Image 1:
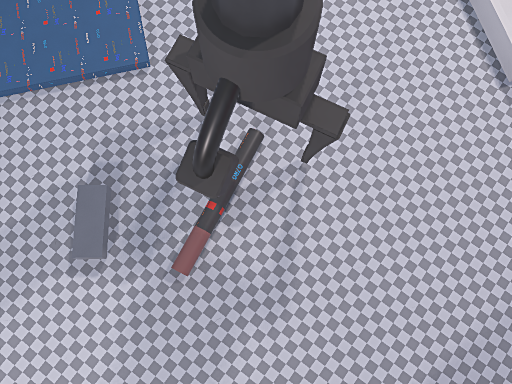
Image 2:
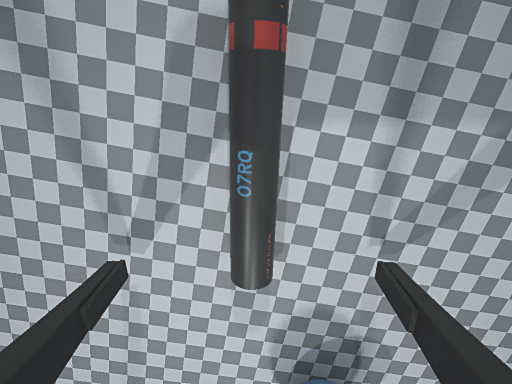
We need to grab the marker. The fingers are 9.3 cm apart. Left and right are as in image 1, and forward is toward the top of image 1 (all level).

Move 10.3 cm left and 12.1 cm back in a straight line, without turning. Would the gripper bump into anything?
Yes
